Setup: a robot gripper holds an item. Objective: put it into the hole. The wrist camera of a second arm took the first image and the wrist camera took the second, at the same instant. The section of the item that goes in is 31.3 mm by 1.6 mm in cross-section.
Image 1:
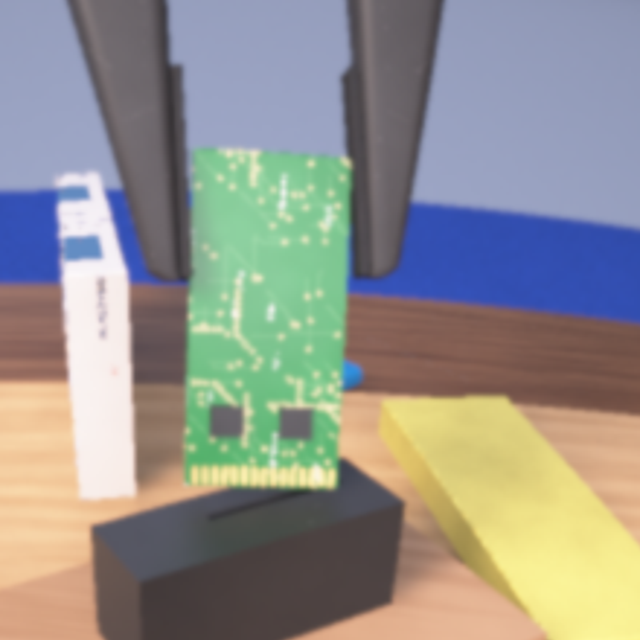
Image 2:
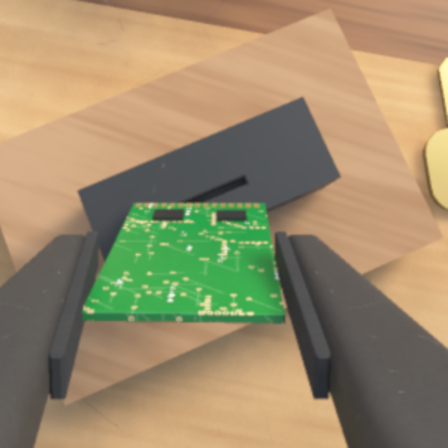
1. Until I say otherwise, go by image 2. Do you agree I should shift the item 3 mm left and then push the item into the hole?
No. Tilt the item's top 4° right and 20° up in the image, pivoting on its tip. Turn it 23° counterclockwise, as seen from its top. Then make that move, and push it straight in.
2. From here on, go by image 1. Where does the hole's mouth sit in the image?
(276, 497)
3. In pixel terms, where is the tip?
(260, 486)
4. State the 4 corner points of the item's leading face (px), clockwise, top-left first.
(184, 484), (334, 487), (336, 488), (184, 486)
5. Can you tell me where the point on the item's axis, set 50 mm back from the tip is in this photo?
(270, 240)
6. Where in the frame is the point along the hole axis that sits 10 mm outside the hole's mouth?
(278, 454)
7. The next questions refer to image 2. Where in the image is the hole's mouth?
(186, 205)
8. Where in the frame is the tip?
(199, 206)
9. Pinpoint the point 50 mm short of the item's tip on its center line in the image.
(188, 277)
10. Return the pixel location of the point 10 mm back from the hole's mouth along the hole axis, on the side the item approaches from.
(186, 201)
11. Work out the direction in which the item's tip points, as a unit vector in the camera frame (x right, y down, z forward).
[0.06, -0.10, 0.99]
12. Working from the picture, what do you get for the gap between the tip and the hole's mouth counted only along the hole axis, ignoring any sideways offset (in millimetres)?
3 mm
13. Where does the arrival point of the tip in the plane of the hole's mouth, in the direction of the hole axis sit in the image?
(199, 207)
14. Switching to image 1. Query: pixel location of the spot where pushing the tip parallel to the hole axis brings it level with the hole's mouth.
(260, 497)
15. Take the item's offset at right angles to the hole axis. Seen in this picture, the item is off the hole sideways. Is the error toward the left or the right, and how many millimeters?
Toward the left, 3 mm
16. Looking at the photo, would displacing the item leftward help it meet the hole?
No
